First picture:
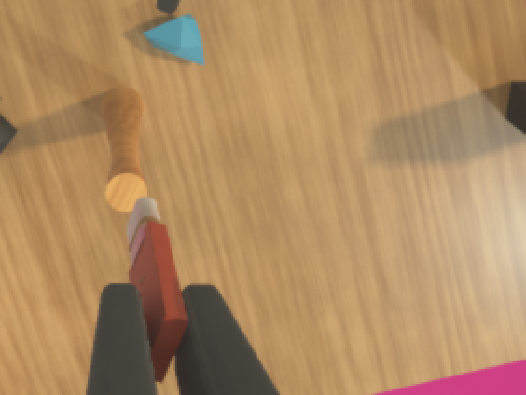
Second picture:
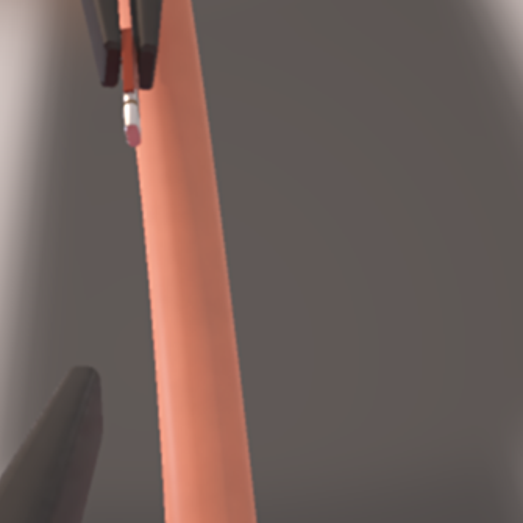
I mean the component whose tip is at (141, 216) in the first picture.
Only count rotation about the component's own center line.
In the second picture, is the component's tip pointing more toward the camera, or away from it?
Toward

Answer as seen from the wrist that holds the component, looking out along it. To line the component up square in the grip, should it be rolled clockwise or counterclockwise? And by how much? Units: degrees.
Counterclockwise, 16.8 degrees

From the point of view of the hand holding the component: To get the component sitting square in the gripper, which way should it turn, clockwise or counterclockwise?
Counterclockwise

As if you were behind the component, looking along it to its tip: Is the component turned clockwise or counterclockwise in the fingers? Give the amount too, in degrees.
Clockwise, 16.8 degrees
